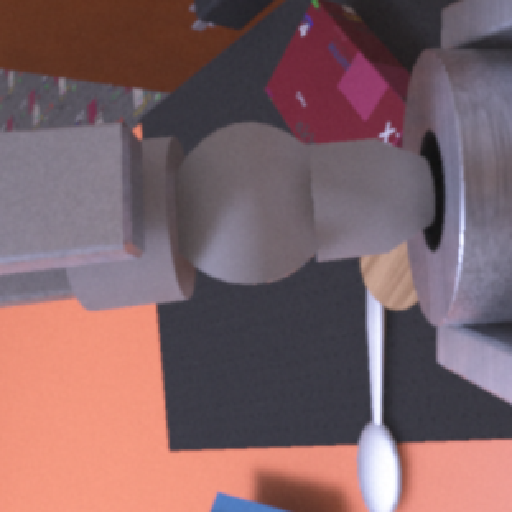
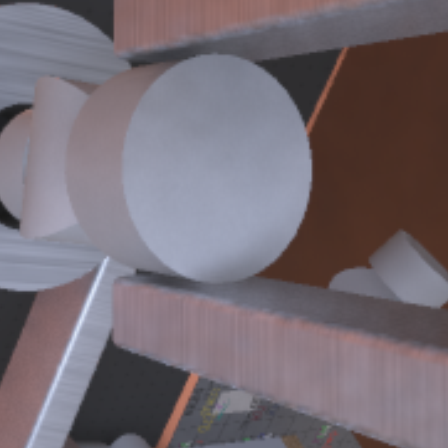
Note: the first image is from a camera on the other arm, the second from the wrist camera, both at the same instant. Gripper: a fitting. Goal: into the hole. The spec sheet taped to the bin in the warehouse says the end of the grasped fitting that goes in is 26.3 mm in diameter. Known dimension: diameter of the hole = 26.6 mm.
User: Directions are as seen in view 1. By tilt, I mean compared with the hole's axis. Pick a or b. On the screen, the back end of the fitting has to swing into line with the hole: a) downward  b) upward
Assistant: b
